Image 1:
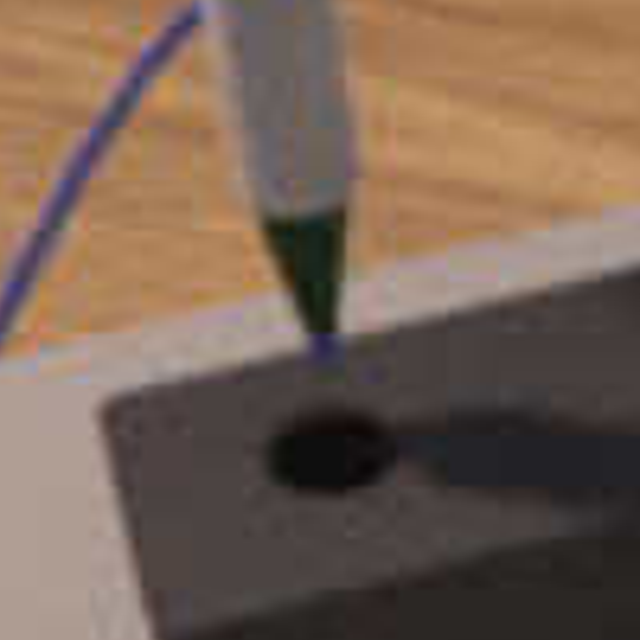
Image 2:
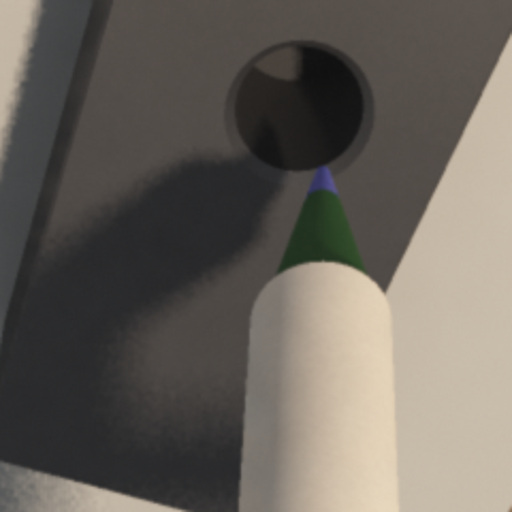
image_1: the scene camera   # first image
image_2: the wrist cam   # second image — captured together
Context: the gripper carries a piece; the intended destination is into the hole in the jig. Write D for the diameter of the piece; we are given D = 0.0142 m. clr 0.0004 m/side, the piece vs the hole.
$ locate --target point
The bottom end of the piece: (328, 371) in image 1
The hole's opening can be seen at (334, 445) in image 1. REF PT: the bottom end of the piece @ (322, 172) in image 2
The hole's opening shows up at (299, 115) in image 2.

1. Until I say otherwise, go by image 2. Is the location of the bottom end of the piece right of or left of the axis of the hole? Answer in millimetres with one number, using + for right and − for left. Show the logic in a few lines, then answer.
Leading end at (322, 172), hole at (299, 115)
Gap along the axis ≈ 8.6 mm
Pushed straight in, it lands at (320, 134)
Its miss has a component of 19.4 px right
Scale that way ≈ 8.61 px/mm
Offset = 19.4 / 8.61 = 2.3 mm
Final answer: 2.3
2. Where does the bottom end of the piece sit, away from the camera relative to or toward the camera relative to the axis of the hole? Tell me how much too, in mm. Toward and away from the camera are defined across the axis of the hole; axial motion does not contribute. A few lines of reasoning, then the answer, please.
Image 2: leading end at (322, 172), hole at (299, 115)
Image 1: leading end at (328, 371), hole at (334, 445)
Let g be the gap along the axis, d the offset away from image 2's camera, and s the offset to the right in image 2
s ≈ 2.3 mm
In image 2 it looks 6.1 mm out along the axis: 0.45 g + 0.89 d - 0.01 s = 6.1
In image 1 it looks 8.6 mm out along the axis: 0.75 g + 0.33 d + 0.57 s = 8.6
Solving: g = 8.6 mm, d = 2.5 mm
Final answer: away, 2.5 mm
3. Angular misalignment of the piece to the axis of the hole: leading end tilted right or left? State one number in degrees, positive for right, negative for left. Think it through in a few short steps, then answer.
Leading end at (322, 172)
50 mm back along its center line: (319, 450)
If it were straight, that would be at (342, 448)
The difference has a component of 23.6 px left
At about 10.84 px/mm, that's 23.6 / 10.84 = 2.2 mm
Its tail end leans asin(2.2 / 50) = 3° that way, so its leading end points right
Final answer: 3
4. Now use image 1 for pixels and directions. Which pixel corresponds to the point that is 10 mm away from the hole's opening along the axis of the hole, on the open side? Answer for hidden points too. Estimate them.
(321, 381)
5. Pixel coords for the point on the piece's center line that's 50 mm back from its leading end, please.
(273, 38)
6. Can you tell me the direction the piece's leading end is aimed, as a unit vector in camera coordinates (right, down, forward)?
[0.00, 0.71, 0.71]
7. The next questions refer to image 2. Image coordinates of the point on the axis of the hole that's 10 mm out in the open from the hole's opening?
(301, 159)
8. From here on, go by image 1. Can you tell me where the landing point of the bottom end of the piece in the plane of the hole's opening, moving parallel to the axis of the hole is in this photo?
(339, 426)
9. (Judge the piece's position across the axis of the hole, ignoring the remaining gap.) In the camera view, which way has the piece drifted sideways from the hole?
To the right
